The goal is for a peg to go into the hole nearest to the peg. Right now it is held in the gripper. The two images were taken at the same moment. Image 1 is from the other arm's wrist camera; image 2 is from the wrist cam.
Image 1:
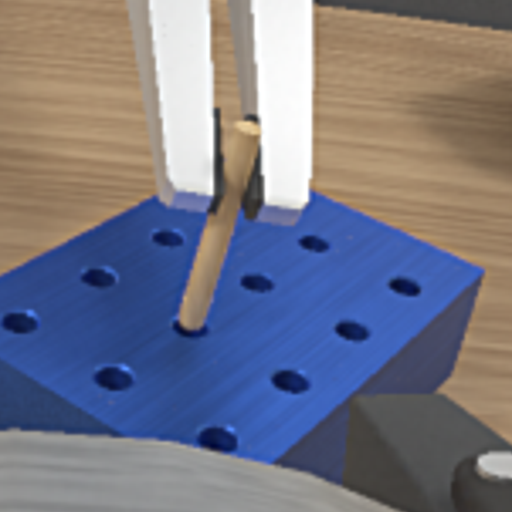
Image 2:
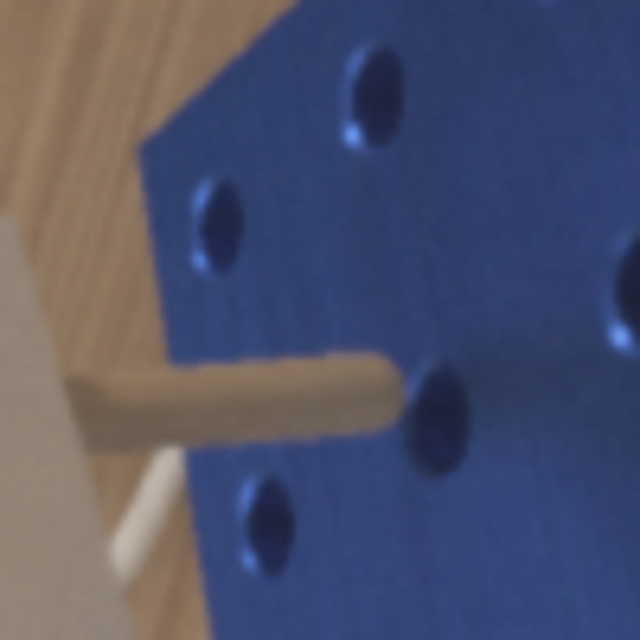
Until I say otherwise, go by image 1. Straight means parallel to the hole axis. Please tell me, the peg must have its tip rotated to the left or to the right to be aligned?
To the right.

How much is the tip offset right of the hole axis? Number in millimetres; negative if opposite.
-0.3

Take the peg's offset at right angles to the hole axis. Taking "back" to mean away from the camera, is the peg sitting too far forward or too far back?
too far forward

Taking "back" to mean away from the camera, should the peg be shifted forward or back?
back
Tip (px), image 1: (188, 326)
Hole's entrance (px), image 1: (190, 325)
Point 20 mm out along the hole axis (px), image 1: (208, 220)
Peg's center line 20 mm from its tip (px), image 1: (221, 222)
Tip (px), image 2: (400, 390)
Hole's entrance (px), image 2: (435, 420)
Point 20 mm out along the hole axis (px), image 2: (110, 411)
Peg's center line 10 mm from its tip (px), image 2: (238, 403)
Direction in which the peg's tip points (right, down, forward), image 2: [0.94, -0.02, 0.35]
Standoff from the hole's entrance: 1.3 mm
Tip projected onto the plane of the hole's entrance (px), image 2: (419, 390)
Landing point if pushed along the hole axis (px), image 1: (187, 333)
